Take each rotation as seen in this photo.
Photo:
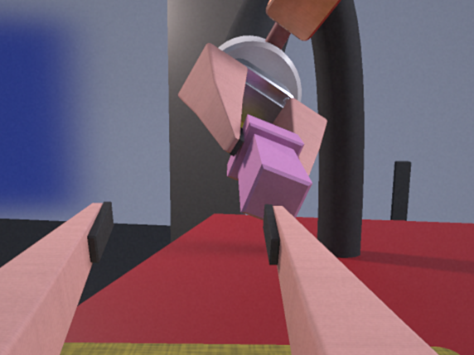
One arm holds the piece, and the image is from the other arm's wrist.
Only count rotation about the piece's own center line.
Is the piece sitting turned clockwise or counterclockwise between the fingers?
Counterclockwise
